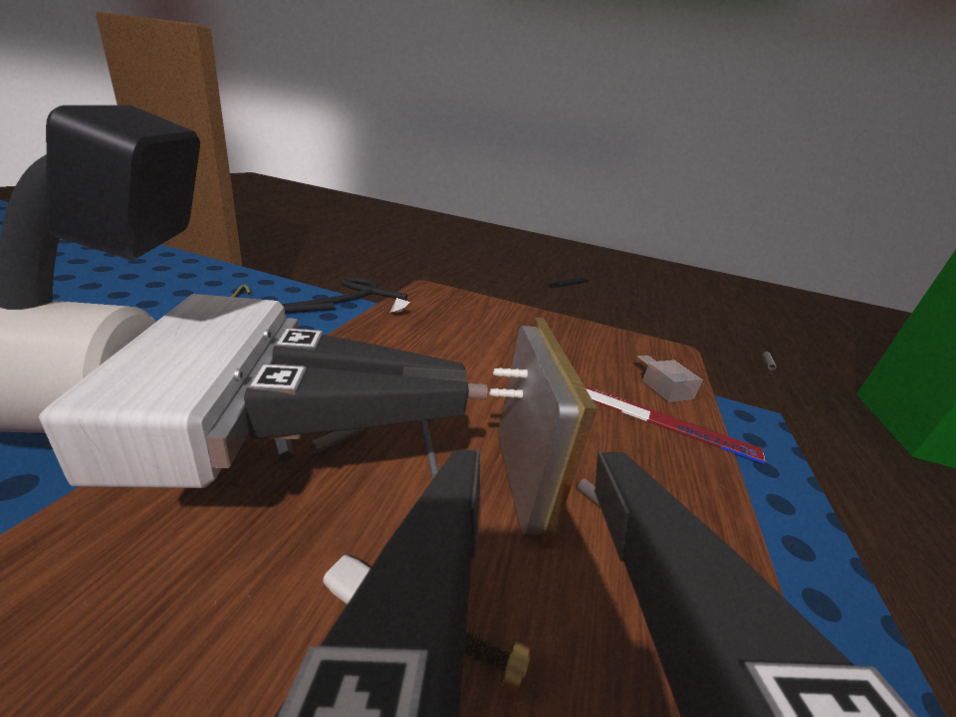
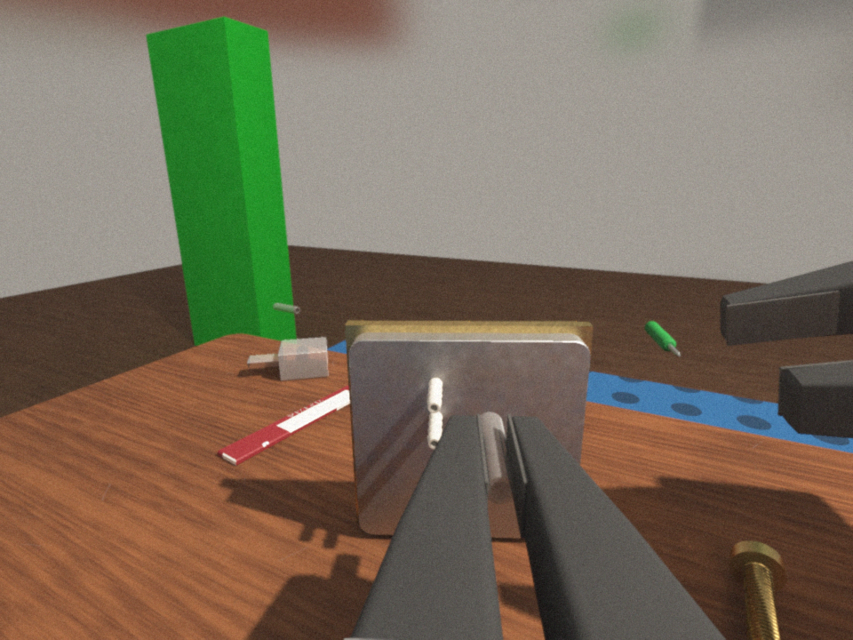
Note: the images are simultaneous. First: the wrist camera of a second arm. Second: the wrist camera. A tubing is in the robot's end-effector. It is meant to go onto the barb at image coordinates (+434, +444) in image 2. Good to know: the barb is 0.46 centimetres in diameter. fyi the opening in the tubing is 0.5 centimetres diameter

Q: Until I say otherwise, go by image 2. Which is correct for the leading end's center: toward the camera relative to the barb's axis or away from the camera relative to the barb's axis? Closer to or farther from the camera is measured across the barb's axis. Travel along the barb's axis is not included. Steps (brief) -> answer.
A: Image 2: leading end at (489, 422), barb at (434, 444)
Image 1: leading end at (486, 392), barb at (490, 392)
Let g be the gap along the axis, d the offset away from image 2's camera, and s the offset to the right in image 2
s ≈ 16.8 mm
In image 2 it looks -6.9 mm out along the axis: 0.53 g + 0.84 d - 0.09 s = -6.9
In image 1 it looks 1.7 mm out along the axis: 0.98 g + 0.1 d - 0.17 s = 1.7
Solving: g = 5.7 mm, d = -10.0 mm
=> Toward

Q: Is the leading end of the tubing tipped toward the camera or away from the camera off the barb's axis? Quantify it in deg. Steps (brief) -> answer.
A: Leading end at (489, 422)
30 mm back along its center line: (500, 489)
If it were straight, that would be at (500, 489)
The difference has a component of 0.0 px away from the camera
At about 3.73 px/mm, that's 0.0 / 3.73 = 0.0 mm
Its back end leans asin(0.0 / 30) = 0° that way
=> 0 degrees
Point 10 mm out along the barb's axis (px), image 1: (470, 391)
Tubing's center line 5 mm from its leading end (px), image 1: (475, 391)
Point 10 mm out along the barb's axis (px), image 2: (433, 463)
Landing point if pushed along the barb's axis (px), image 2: (488, 413)
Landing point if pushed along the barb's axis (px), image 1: (498, 392)

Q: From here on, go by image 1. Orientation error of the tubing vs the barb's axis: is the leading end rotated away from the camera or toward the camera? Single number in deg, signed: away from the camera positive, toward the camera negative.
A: 0
